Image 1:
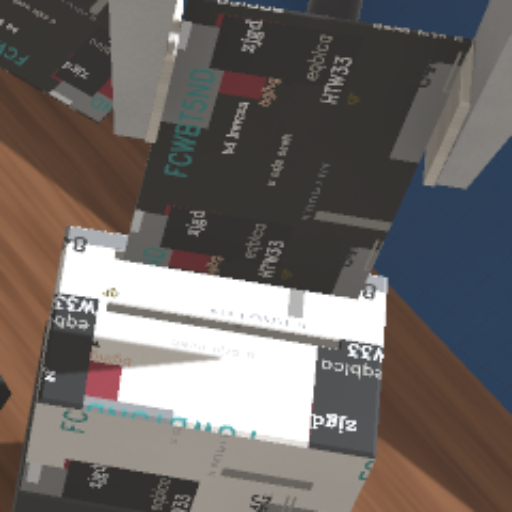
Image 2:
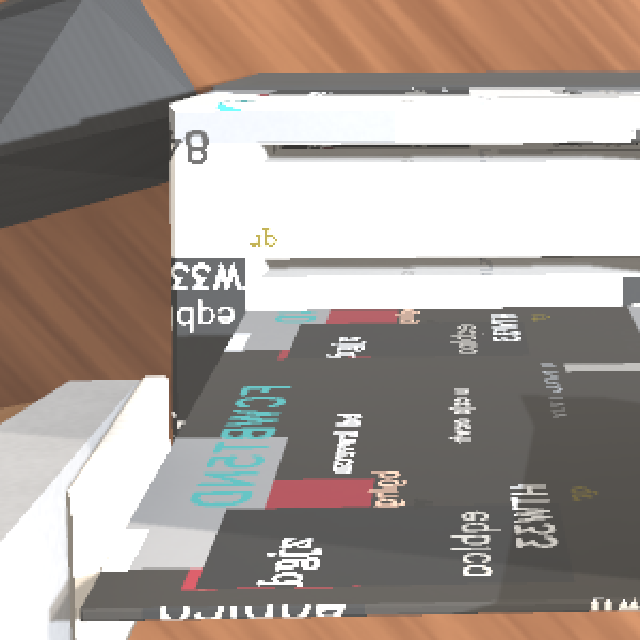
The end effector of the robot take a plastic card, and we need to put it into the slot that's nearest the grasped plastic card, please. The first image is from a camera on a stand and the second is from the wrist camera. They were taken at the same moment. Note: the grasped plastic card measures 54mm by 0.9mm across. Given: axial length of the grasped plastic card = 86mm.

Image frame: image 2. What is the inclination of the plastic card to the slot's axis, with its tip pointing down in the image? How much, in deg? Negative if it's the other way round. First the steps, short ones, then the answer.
Tip at [462, 311]
50 mm back along its center line: [466, 440]
If it were straight, that would be at [463, 417]
The difference has a component of 23.1 px down in the image
At about 10.63 px/mm, that's 23.1 / 10.63 = 2.2 mm
Its rear end leans asin(2.2 / 50) = 3° that way, so its tip points up in the image
Final answer: -3
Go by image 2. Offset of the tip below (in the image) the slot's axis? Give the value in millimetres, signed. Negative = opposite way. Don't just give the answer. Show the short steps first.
Tip at [462, 311], slot at [460, 266]
Gap along the axis ≈ 20.8 mm
Pushed straight in, it lands at [462, 282]
Its miss has a component of 15.2 px down in the image
Scale that way ≈ 7.1 px/mm
Offset = 15.2 / 7.1 = 2.1 mm
Final answer: 2.1
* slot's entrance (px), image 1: [222, 325]
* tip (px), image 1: [240, 279]
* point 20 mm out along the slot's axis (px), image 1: [239, 273]
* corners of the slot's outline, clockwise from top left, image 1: [107, 301], [339, 339], [339, 348], [106, 310]
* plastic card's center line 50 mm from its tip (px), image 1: [288, 139]
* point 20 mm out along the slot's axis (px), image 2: [460, 293]
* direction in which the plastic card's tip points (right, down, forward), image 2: [-0.04, -0.08, 1.00]
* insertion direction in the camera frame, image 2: [-0.04, -0.03, 1.00]
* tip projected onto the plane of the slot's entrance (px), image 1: [222, 332]
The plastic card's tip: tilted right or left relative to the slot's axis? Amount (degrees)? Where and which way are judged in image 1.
left, 1°
